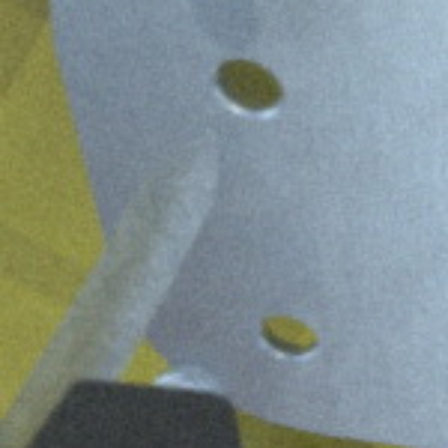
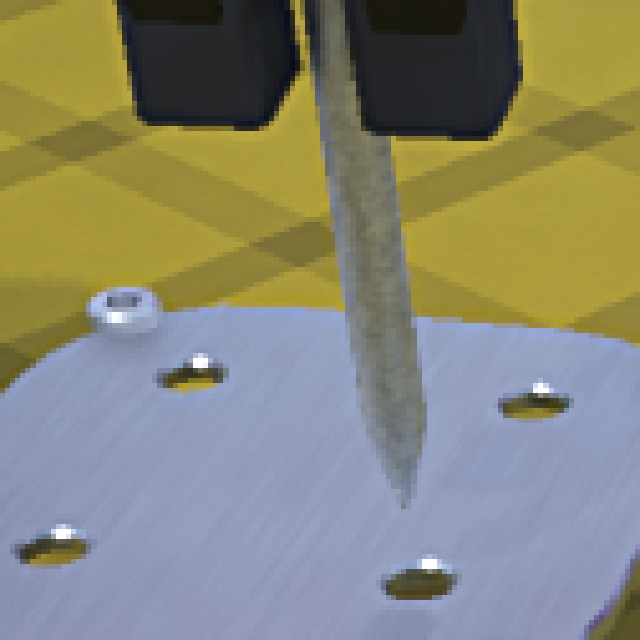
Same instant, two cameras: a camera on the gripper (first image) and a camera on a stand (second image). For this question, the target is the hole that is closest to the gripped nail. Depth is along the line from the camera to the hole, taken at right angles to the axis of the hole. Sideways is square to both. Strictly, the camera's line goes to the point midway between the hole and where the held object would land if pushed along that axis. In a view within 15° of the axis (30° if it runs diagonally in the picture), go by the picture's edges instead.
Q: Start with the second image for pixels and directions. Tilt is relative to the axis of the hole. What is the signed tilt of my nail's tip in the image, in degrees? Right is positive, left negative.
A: 2°

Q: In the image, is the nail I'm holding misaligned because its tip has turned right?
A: Yes

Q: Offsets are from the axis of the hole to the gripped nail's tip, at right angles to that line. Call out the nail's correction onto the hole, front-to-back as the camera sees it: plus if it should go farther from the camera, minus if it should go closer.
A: +1.0 mm

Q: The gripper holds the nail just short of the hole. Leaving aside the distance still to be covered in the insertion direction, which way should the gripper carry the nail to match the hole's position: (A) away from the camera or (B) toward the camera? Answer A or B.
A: A

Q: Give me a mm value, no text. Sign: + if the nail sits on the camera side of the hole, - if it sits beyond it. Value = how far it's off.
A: 1.0
